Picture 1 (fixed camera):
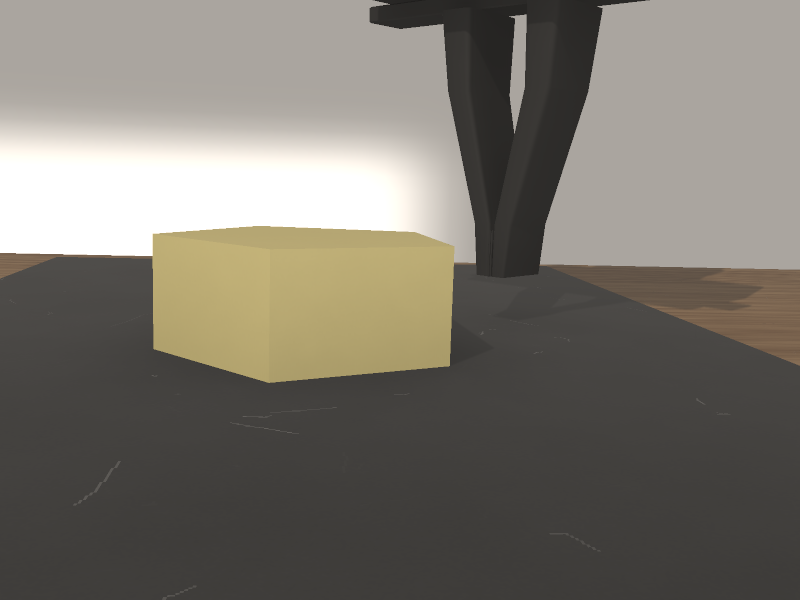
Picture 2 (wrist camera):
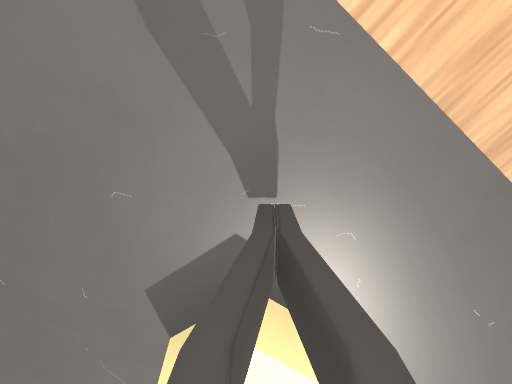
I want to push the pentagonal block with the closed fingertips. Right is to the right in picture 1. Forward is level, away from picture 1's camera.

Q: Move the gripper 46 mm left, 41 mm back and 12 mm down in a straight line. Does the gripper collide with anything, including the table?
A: Yes
